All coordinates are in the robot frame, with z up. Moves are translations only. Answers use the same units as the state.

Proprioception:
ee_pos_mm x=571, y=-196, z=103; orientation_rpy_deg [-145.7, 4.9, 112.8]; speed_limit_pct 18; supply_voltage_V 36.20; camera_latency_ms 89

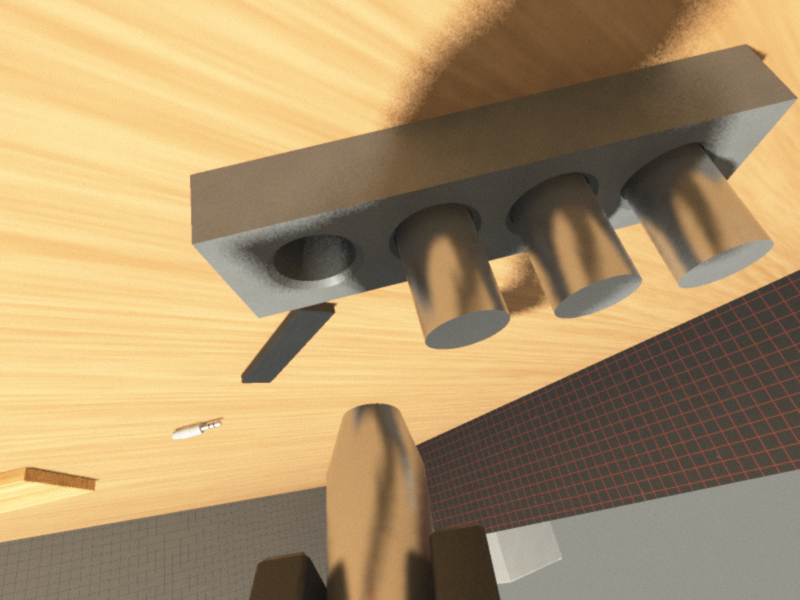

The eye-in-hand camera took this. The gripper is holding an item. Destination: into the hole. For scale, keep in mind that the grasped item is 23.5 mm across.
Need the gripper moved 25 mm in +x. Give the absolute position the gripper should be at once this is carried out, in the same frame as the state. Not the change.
x=596, y=-196, z=103

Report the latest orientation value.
[-145.7, 4.9, 112.8]

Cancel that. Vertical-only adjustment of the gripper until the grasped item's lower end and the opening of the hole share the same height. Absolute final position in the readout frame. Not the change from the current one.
x=571, y=-196, z=57
